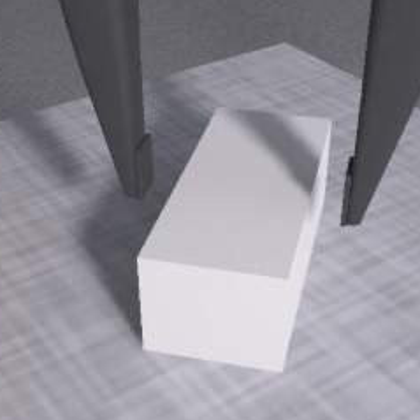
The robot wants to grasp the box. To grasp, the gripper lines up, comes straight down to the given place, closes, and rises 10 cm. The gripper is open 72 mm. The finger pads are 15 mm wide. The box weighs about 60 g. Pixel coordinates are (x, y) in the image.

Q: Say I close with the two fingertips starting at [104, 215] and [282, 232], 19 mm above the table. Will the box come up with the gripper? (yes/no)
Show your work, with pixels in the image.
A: Way in: a finger hits the box at [288, 176].
Answer: no
